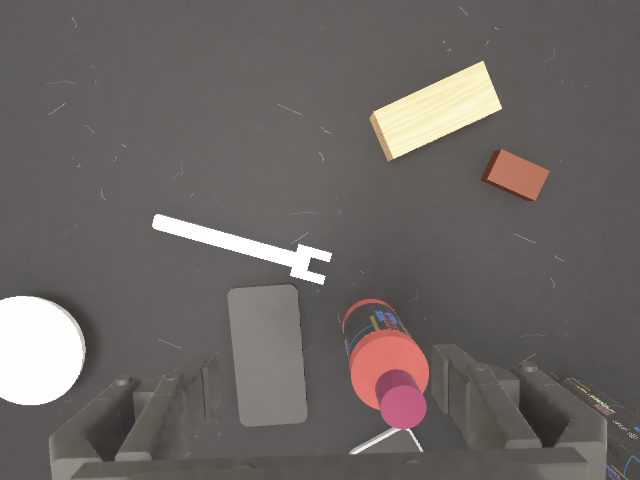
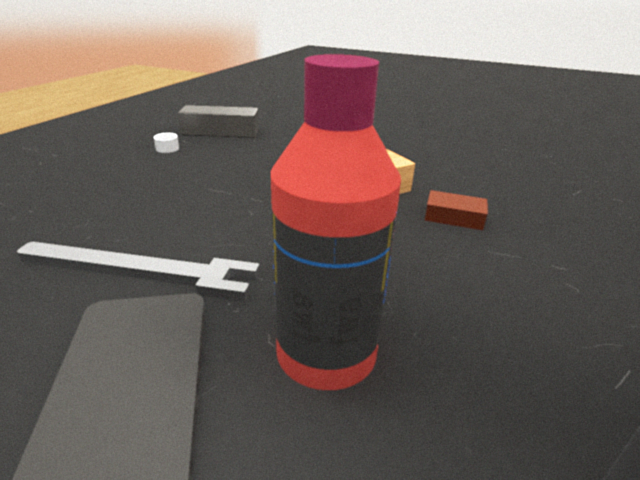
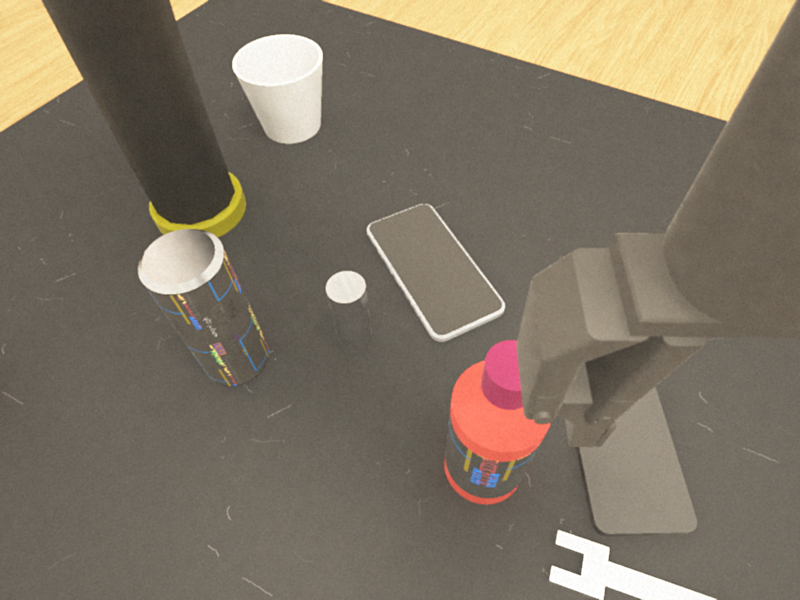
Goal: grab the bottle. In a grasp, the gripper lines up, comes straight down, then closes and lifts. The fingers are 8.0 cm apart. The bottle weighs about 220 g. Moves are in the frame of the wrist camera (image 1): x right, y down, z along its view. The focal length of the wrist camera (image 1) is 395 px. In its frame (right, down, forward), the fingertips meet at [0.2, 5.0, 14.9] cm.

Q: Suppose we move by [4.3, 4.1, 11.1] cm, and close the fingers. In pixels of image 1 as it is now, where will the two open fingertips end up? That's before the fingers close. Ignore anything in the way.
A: [327, 380] and [448, 376]

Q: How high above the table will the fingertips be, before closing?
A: 13.0 cm

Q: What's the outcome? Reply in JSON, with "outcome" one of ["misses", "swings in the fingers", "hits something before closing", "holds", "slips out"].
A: {"outcome": "holds"}

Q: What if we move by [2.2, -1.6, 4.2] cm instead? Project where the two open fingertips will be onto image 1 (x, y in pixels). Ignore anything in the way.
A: [288, 312] and [453, 307]

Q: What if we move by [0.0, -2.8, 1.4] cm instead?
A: [228, 295] and [421, 289]

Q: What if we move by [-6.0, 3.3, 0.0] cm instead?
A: [61, 462] and [272, 455]

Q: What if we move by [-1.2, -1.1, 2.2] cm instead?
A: [205, 333] and [389, 327]

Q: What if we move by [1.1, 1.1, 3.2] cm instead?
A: [262, 375] and [435, 370]

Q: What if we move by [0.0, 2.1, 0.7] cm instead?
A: [224, 422] and [426, 416]

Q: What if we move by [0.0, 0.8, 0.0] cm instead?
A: [219, 396] and [431, 389]
